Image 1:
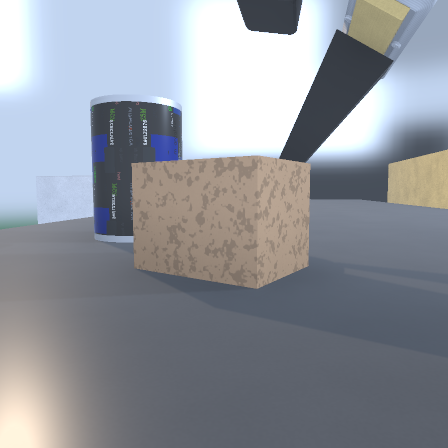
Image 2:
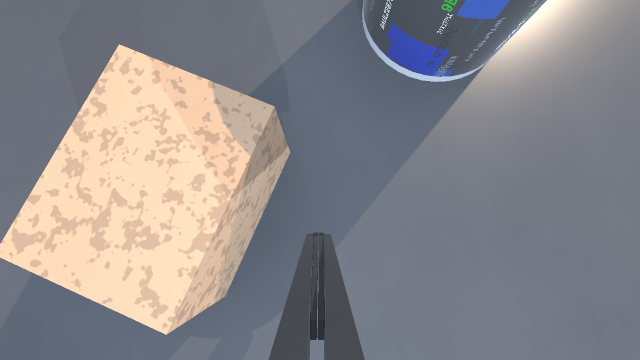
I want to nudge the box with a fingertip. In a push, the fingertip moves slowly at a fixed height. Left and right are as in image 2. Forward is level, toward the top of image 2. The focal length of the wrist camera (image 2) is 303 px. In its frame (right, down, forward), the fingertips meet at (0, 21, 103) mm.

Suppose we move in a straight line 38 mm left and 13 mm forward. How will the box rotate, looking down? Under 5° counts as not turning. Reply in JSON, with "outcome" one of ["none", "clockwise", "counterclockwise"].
{"outcome": "none"}
